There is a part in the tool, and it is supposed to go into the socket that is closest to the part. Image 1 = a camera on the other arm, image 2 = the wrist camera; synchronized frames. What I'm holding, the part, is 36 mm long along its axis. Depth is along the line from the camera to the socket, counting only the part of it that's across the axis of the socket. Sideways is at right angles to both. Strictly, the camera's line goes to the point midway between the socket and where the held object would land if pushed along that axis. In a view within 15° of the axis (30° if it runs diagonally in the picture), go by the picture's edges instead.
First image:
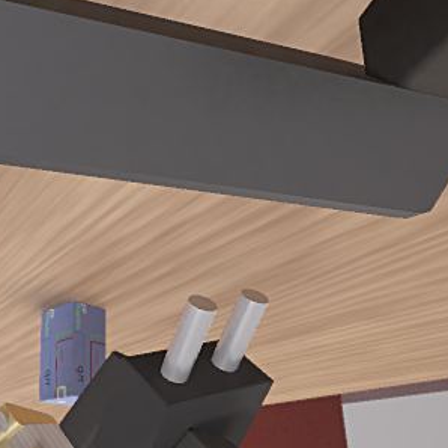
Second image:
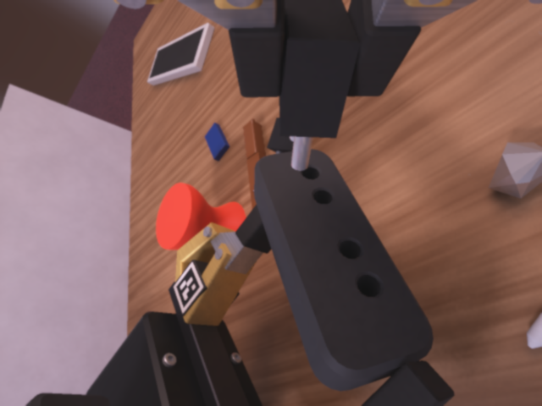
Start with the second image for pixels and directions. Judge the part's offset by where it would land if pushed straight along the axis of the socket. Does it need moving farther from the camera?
Yes.

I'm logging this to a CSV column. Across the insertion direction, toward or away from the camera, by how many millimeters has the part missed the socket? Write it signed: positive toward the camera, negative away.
7.9

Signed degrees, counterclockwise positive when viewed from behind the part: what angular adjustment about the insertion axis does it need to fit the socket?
+16

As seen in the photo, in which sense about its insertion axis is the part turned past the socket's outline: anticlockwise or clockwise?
clockwise

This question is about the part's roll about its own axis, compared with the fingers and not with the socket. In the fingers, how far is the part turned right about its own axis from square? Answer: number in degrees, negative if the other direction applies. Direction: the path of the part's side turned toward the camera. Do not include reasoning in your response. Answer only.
0

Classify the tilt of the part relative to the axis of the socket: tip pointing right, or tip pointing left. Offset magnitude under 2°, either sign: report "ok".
ok

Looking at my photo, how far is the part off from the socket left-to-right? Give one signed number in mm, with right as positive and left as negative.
-7.8 mm

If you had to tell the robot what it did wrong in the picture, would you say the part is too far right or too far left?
I'd say it's too far left.
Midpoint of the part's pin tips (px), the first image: (229, 299)
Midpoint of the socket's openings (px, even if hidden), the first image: (262, 162)
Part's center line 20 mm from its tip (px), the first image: (189, 393)
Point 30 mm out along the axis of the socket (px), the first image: (198, 315)
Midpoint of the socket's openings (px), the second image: (316, 183)
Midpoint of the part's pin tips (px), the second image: (298, 150)
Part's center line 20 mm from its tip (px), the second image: (307, 86)
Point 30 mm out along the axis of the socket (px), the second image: (334, 108)
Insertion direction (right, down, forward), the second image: [-0.06, 0.65, 0.76]
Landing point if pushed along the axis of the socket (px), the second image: (291, 195)
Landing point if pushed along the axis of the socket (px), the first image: (280, 185)

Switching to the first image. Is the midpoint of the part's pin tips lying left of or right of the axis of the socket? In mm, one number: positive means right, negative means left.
3.7

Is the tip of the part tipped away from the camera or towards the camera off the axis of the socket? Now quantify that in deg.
Away, 1°
